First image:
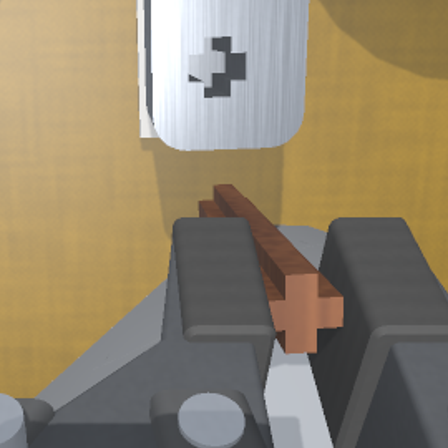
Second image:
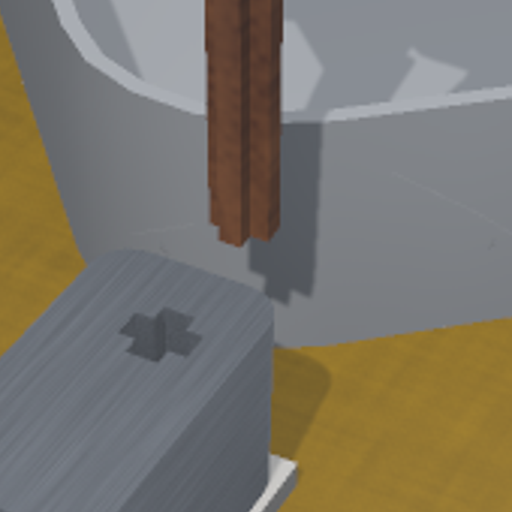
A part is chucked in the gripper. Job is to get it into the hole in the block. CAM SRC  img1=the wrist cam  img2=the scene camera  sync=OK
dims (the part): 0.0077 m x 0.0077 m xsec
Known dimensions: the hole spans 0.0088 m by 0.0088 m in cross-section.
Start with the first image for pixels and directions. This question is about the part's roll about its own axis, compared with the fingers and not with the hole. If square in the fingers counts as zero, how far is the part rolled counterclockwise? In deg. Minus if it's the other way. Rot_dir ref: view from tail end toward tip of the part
4
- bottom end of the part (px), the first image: [222, 208]

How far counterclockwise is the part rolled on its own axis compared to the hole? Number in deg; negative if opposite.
2
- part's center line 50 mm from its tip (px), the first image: [300, 312]
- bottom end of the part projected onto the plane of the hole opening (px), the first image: [222, 207]

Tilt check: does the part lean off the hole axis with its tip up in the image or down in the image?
down

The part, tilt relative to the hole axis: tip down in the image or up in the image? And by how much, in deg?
down, 2°
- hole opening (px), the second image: [160, 334]
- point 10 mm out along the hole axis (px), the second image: [158, 258]

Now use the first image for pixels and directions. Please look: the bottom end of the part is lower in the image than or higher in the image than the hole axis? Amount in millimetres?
lower, 21.7 mm
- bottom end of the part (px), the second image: [244, 225]
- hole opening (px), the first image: [217, 67]
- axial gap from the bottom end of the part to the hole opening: 0.3 mm
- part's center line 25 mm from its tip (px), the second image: [243, 29]
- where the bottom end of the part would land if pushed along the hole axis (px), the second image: [244, 227]
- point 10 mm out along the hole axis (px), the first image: [227, 70]
